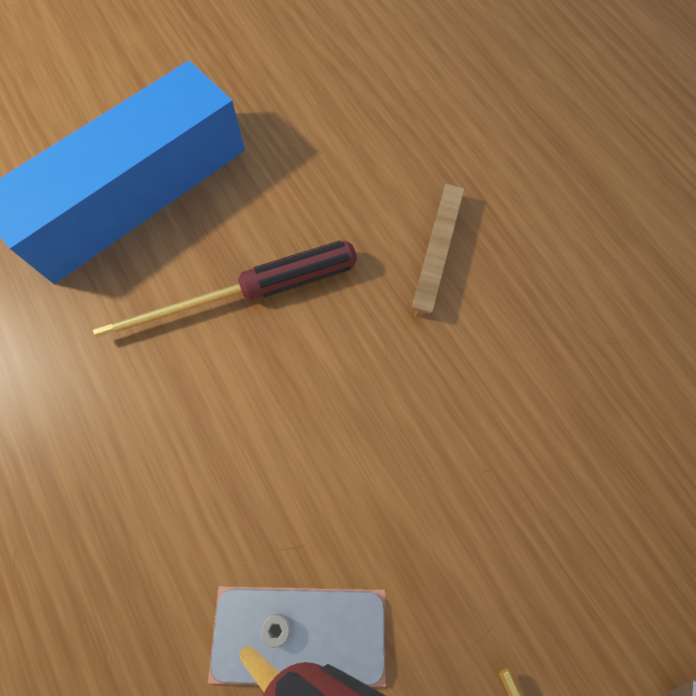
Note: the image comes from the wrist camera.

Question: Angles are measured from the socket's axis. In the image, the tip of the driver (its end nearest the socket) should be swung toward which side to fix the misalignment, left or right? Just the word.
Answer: right
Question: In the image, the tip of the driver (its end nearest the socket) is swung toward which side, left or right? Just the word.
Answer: left
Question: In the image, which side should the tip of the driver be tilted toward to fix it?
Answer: Right
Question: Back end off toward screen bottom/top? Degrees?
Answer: Toward screen top, 3°
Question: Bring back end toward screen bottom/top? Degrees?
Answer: Toward screen bottom, 3°
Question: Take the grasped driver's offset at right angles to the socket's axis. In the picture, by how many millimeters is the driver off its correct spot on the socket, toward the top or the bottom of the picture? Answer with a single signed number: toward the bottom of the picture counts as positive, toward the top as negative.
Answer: -2 mm
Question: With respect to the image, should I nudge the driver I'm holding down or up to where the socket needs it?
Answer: down
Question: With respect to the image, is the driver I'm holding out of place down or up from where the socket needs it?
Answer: up
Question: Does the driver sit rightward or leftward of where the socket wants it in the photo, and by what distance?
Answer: Leftward, 2 mm
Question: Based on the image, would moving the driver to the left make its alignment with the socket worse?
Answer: Yes
